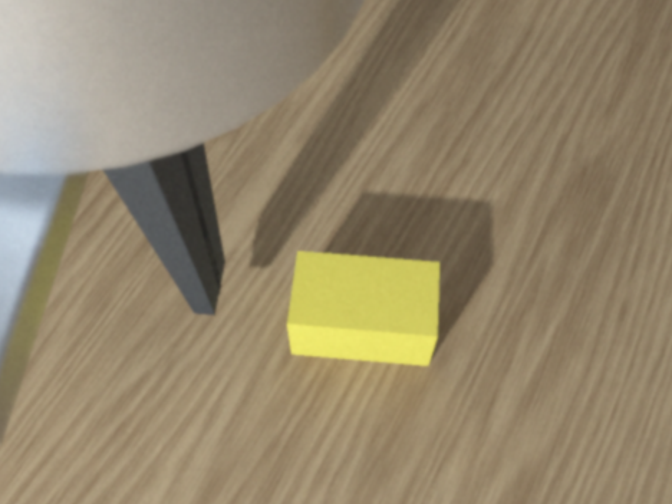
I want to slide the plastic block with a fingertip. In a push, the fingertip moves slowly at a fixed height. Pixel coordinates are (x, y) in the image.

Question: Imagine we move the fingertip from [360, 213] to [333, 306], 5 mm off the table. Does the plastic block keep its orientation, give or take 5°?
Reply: No
